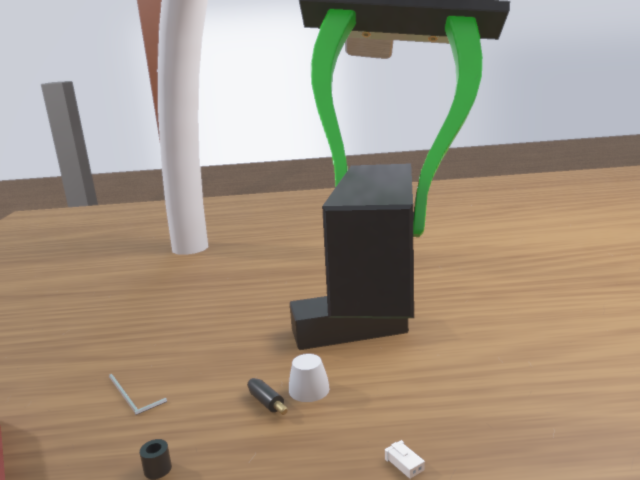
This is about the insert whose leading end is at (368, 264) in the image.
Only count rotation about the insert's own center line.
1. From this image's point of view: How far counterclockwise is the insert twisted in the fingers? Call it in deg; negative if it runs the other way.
7
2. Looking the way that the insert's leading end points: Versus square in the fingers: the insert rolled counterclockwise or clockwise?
Clockwise
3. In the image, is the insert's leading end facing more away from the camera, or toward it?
Toward
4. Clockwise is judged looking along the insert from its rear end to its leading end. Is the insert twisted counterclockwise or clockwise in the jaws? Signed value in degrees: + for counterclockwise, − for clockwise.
-7
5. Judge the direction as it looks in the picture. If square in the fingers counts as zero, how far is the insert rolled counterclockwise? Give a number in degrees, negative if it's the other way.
7
